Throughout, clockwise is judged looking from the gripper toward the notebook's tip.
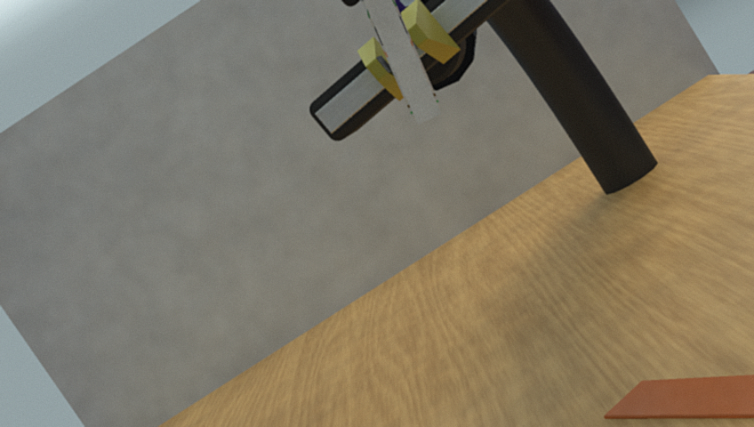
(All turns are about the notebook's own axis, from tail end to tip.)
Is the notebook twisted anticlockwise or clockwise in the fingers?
Anticlockwise
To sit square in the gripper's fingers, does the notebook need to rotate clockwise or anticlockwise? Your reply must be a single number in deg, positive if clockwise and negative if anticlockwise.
16
